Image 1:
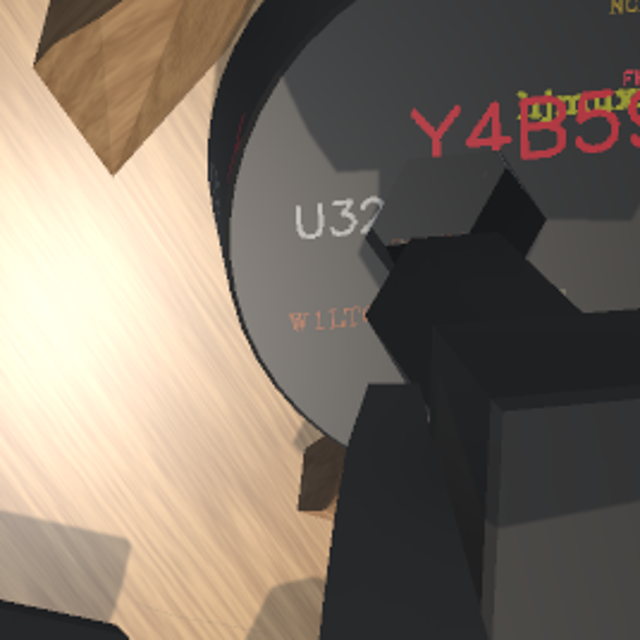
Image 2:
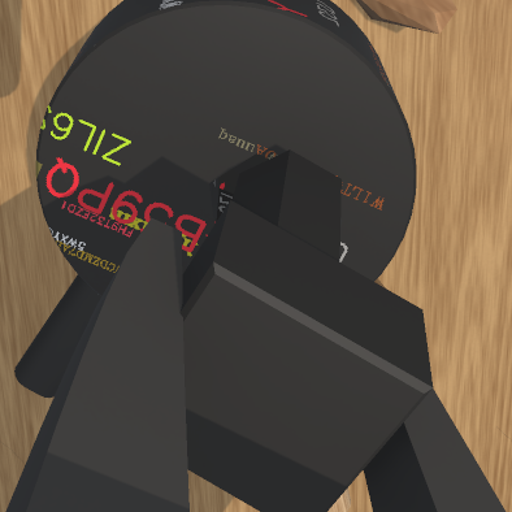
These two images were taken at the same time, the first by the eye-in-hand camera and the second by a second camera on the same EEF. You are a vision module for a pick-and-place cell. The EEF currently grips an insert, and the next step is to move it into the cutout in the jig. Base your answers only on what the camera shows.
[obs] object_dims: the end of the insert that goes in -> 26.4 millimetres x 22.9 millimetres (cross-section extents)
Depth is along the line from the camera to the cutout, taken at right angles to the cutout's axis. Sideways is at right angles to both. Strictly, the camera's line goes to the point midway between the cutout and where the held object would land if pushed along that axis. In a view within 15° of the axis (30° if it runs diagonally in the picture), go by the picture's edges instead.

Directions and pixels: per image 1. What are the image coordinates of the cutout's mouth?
(456, 229)

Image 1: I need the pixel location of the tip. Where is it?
(448, 305)

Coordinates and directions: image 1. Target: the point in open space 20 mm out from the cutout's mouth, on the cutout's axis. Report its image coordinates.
(490, 286)

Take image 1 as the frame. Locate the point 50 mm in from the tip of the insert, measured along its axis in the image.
(592, 475)

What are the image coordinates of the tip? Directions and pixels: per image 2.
(290, 199)

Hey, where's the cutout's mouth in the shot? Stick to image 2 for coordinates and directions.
(261, 205)

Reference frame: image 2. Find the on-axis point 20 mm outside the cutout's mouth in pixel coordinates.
(262, 252)

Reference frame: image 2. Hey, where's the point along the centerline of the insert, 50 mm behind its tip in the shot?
(270, 345)

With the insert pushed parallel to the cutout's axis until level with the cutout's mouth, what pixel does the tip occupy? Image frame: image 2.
(288, 182)

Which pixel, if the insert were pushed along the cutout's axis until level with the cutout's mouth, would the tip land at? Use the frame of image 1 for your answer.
(436, 281)

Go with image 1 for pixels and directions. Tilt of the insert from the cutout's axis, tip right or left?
Left

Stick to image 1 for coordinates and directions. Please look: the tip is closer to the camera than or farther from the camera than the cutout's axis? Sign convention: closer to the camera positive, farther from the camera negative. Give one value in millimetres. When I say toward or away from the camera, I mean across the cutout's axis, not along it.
-6.3

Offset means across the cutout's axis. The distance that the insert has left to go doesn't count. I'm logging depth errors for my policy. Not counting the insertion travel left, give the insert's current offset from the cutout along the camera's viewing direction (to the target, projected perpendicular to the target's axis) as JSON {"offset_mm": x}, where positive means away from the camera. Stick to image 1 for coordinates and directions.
{"offset_mm": 6.3}

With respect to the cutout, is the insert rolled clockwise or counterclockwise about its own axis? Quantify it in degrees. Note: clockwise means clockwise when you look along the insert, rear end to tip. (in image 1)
Clockwise, 4.4 degrees
